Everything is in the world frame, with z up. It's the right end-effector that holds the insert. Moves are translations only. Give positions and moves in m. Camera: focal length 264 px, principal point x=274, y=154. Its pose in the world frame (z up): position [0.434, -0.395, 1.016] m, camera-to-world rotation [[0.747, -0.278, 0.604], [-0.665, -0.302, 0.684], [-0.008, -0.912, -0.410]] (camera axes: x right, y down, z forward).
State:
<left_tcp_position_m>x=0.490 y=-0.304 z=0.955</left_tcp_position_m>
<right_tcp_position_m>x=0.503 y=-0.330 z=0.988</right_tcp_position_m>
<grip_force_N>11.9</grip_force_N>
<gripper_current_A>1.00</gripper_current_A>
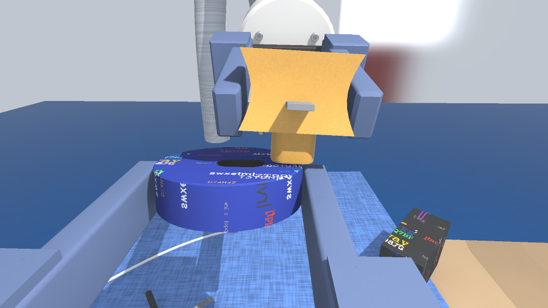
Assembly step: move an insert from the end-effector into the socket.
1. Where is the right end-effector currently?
x=0.503 y=-0.330 z=0.988
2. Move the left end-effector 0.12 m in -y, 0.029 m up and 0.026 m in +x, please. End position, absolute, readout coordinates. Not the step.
x=0.516 y=-0.424 z=0.984
